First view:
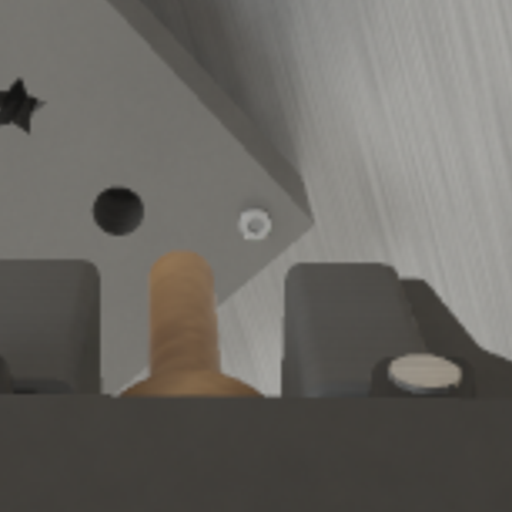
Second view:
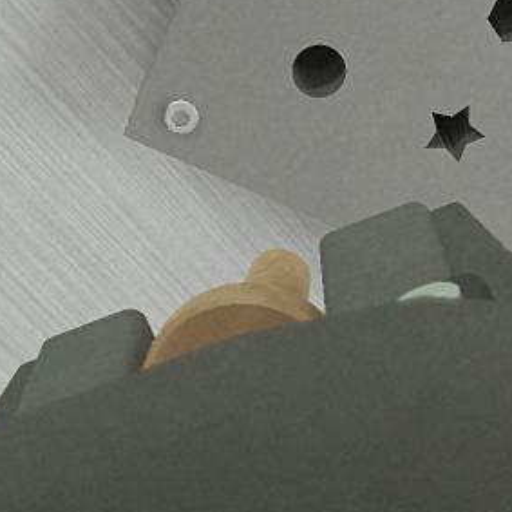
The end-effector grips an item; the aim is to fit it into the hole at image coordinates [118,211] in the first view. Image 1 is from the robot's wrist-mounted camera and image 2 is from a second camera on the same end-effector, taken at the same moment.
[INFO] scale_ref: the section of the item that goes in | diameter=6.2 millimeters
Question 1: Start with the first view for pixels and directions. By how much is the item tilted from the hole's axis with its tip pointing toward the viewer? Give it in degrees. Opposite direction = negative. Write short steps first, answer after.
If it were straight, the item would be seen about 22° from end-on
It's seen about 30° from end-on
Its rear end leans 30 - 22 = 8° away from the viewer, so its tip points toward the viewer
Final answer: 8

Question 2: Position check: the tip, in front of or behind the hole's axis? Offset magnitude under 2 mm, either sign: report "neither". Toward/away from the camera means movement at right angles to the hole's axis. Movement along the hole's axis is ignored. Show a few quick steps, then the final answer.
The first view: tip at (181, 278), hole at (118, 211)
The second view: tip at (279, 280), hole at (318, 71)
Let g be the gap along the axis, d the offset away from the first view's camera, and s the offset to the right in the first view
s ≈ 7.7 mm
In the first view it looks 5.2 mm out along the axis: 0.32 g + 0.94 d - 0.07 s = 5.2
In the second view it looks 18.9 mm out along the axis: 0.25 g - 0.96 d + 0.11 s = 18.9
Solving: g = 41.5 mm, d = -8.0 mm
Final answer: In front
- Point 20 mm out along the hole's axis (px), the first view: (108, 267)
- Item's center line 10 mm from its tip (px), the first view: (183, 335)
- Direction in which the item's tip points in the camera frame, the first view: [-0.05, -0.47, 0.88]
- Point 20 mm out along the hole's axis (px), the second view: (326, 118)
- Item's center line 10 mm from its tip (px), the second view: (269, 312)
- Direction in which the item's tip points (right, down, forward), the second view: [0.07, -0.24, 0.97]
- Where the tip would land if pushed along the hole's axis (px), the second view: (276, 147)
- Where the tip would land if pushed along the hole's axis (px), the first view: (185, 159)

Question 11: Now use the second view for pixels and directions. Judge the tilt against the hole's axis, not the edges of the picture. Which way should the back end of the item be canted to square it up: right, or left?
It should be canted right.

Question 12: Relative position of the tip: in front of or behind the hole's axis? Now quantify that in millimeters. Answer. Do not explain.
9.3 mm behind

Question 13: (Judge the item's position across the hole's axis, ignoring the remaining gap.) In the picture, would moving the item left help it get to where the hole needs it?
No
